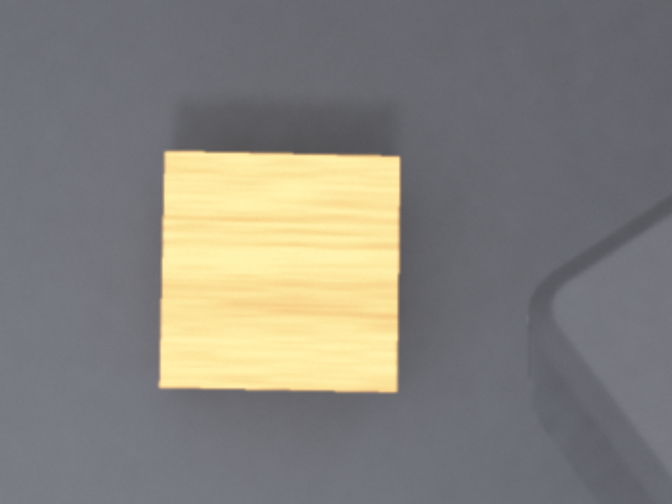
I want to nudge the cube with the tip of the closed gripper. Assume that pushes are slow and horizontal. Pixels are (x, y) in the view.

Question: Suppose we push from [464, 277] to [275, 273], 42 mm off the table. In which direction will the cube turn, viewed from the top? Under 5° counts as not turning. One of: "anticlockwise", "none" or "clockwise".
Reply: none
